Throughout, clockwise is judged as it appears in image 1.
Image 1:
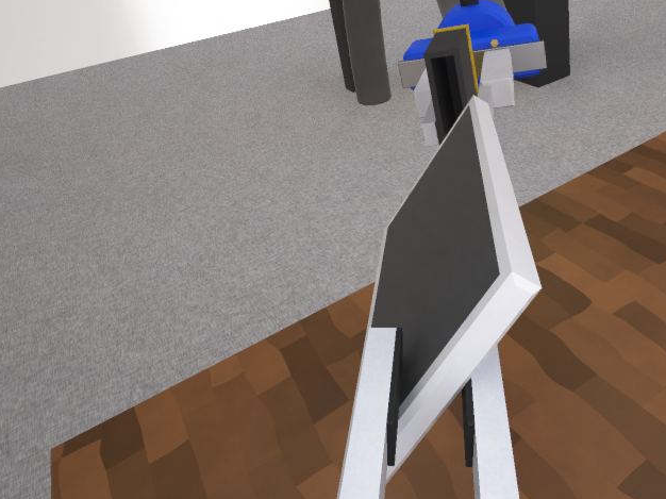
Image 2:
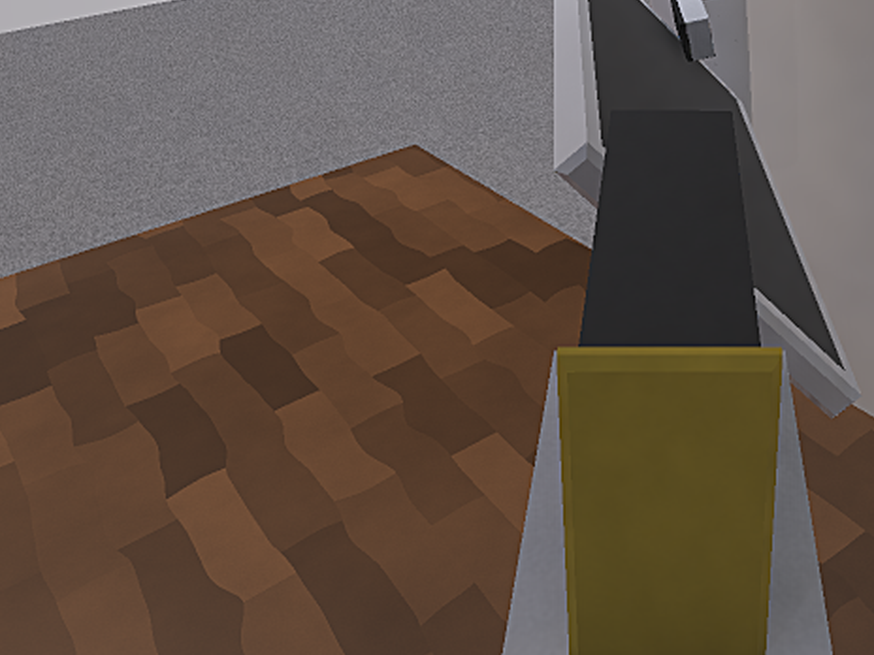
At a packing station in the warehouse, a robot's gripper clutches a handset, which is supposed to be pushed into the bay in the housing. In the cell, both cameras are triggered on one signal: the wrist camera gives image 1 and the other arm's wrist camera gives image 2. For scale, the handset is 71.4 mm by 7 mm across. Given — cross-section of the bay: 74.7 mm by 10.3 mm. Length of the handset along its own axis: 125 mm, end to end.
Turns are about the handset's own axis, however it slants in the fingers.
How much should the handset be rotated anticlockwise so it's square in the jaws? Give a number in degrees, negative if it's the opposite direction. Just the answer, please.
30.7
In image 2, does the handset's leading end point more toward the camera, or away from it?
toward
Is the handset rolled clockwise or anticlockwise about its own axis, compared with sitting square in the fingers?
clockwise
